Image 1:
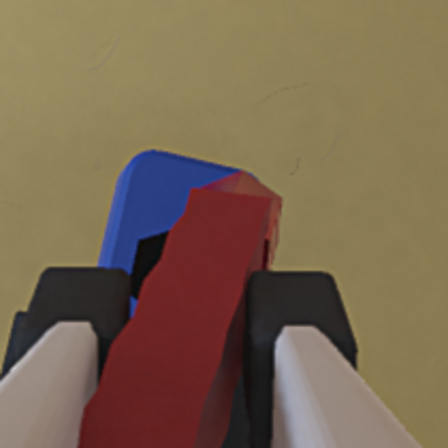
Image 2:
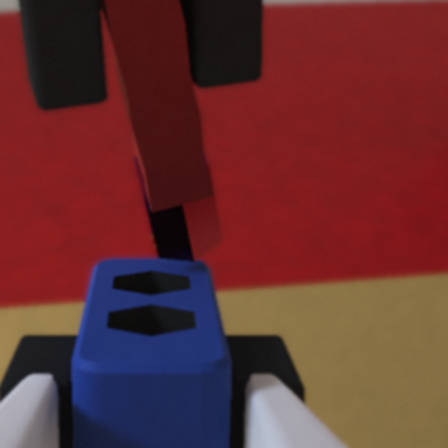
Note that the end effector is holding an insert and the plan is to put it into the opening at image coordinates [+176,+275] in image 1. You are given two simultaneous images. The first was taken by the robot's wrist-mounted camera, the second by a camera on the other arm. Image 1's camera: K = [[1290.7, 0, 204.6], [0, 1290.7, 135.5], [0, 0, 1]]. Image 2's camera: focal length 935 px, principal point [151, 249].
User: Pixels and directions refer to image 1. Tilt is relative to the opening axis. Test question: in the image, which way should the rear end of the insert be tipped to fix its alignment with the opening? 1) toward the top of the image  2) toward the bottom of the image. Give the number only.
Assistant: 1
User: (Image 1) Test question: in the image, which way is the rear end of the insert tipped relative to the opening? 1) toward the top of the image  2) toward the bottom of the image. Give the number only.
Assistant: 2
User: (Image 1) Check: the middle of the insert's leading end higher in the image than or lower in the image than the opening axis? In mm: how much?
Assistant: 8 mm higher
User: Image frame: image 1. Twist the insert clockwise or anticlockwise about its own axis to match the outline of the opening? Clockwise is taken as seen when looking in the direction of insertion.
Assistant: clockwise
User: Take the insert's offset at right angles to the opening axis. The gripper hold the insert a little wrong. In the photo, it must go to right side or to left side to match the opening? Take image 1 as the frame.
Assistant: Left side
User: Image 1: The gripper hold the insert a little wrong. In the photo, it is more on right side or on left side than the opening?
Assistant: Right side
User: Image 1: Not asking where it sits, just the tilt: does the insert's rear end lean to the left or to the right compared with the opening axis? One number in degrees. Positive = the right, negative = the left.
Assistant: -16
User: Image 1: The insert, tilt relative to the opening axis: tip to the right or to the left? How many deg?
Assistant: 16 deg right
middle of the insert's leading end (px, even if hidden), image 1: [239, 213]
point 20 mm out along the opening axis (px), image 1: [194, 275]
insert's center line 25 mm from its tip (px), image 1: [212, 287]
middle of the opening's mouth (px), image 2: [151, 282]
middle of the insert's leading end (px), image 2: [186, 239]
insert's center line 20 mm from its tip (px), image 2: [166, 143]
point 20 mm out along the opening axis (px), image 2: [151, 159]
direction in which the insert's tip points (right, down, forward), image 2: [0.18, 0.75, 0.64]
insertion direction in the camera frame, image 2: [0.00, 0.97, 0.24]
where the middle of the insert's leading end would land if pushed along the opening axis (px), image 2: [186, 266]
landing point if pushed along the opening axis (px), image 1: [234, 215]
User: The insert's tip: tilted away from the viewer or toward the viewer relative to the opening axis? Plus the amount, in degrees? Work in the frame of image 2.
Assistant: 27 deg away
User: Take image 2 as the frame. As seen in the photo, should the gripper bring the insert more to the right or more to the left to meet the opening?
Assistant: It should bring it more to the left.
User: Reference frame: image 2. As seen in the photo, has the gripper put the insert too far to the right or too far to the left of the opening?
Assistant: It has put it too far to the right.
